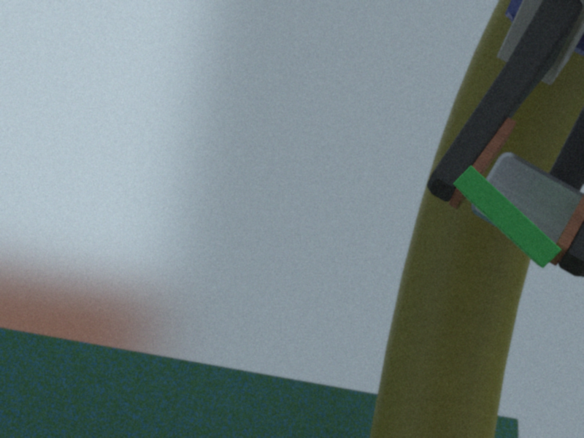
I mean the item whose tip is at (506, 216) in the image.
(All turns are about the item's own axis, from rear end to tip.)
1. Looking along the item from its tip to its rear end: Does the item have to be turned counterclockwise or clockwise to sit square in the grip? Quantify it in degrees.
14° counterclockwise

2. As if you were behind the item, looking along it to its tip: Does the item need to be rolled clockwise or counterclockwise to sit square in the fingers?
Clockwise

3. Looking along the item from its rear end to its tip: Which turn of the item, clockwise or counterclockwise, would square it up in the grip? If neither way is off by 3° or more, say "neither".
Clockwise

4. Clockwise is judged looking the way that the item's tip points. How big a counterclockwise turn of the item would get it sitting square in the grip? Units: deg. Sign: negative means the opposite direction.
-14
